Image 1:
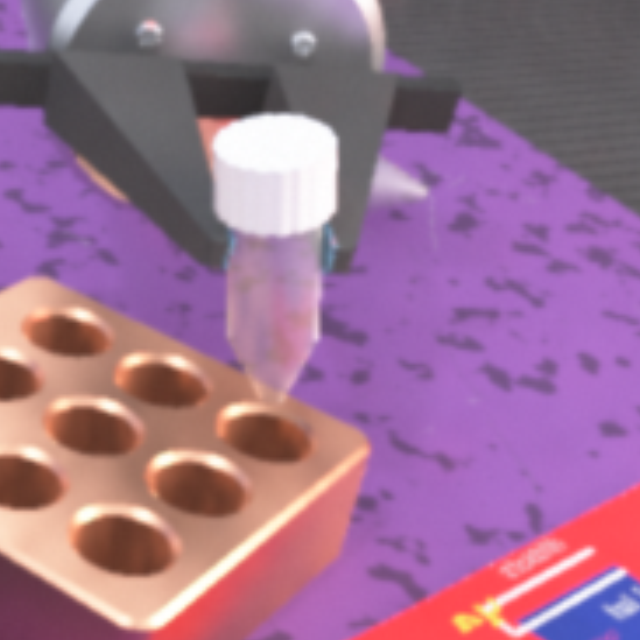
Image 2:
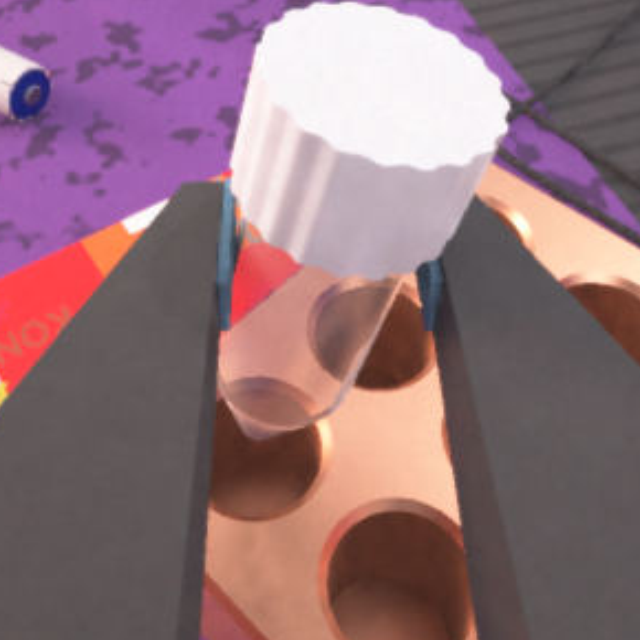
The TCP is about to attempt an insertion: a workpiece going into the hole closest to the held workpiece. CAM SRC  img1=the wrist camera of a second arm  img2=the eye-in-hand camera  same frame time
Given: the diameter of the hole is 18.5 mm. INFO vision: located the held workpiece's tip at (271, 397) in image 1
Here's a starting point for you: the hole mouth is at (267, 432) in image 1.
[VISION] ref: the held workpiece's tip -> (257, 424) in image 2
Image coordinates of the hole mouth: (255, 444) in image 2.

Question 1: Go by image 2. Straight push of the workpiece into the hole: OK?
No. Swing the workpiece's back end 12 degrees left, pivoting on its bottom. Shift the workpiece 1 mm farther from the camera. Then guide it straight in.
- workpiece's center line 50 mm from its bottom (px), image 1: (274, 181)
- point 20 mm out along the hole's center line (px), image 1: (288, 351)
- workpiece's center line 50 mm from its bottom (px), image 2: (358, 147)
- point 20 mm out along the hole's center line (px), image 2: (251, 367)
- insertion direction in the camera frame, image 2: [0.00, 0.71, 0.70]
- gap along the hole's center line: 8 mm
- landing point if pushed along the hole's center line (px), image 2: (258, 452)
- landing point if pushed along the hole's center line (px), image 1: (263, 429)
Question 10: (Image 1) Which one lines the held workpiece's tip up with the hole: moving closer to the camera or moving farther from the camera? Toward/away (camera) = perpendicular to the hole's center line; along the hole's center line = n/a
closer
